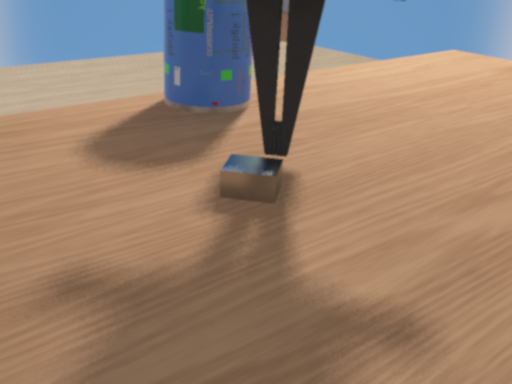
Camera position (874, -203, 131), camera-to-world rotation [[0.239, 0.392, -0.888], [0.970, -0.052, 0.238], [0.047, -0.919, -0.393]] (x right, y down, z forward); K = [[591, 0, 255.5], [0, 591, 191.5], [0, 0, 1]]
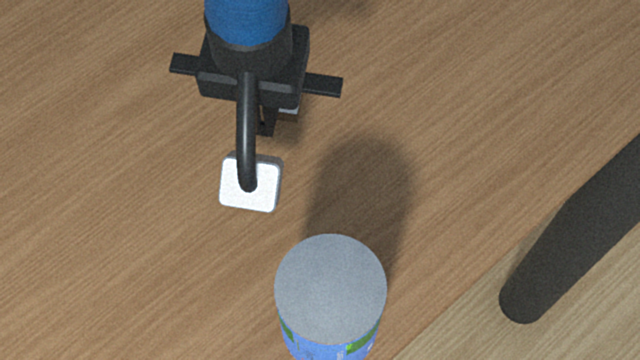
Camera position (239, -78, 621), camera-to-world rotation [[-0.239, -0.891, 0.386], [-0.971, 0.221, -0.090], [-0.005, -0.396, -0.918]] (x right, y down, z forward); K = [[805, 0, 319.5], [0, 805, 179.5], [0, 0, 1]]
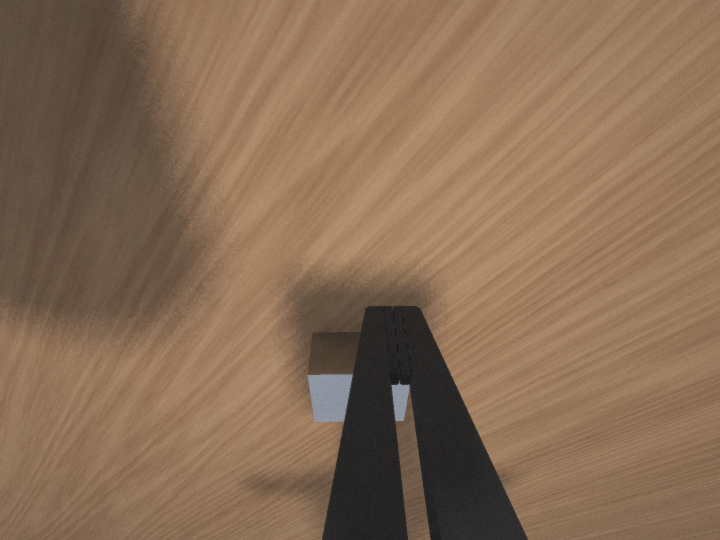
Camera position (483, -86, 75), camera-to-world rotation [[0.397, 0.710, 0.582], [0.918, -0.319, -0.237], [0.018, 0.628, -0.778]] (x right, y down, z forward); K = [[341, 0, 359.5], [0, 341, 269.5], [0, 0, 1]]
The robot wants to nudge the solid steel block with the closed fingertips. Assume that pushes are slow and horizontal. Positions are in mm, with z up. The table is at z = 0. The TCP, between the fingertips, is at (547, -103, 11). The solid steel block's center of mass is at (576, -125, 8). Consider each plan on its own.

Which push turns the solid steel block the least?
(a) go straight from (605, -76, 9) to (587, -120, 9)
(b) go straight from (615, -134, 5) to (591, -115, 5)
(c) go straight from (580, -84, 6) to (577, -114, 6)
(c)

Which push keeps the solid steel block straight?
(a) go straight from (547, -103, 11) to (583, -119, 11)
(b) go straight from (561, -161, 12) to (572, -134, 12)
(b)

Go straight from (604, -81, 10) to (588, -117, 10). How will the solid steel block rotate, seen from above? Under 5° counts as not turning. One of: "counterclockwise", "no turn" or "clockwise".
clockwise
